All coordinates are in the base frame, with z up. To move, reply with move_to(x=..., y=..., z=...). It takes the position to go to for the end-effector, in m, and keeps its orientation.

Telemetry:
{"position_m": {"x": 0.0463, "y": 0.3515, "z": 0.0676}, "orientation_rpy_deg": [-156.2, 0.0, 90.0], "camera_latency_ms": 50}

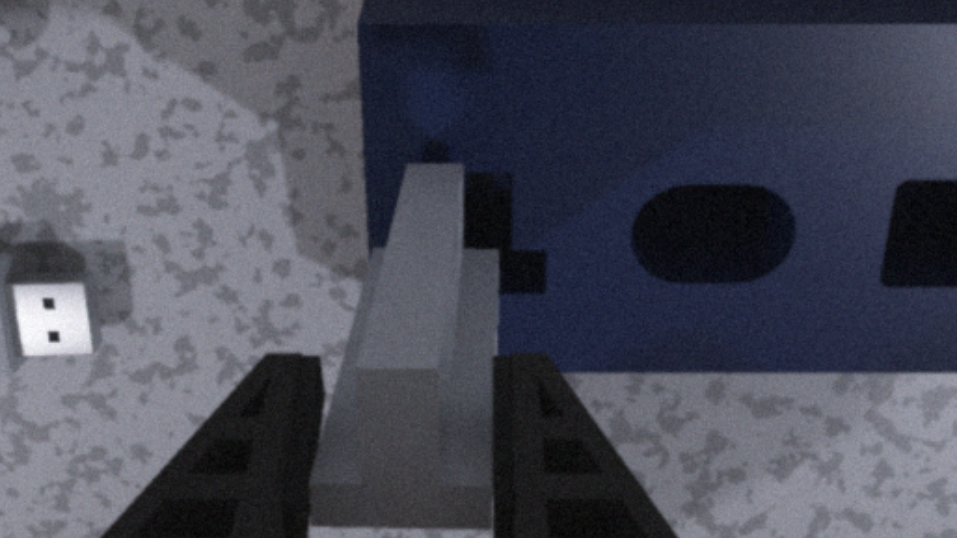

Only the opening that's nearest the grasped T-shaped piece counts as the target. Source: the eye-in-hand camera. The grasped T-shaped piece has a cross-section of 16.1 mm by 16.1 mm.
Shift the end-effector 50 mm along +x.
move_to(x=0.0963, y=0.3515, z=0.0676)
